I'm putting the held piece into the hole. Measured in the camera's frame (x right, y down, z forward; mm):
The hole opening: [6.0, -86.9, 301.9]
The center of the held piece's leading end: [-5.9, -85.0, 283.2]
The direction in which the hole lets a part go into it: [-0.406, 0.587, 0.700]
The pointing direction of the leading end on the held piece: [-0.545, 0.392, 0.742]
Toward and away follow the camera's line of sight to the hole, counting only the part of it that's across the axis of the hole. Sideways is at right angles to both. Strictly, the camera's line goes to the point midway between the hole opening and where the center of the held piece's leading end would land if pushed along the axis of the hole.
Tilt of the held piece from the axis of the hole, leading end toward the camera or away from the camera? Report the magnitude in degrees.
7° away
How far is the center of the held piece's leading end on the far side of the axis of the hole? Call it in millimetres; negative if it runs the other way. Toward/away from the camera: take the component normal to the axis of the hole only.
-17.3
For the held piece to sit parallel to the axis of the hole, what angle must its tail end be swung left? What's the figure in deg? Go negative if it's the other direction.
12
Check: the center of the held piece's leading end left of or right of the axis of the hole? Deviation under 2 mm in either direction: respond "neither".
Left
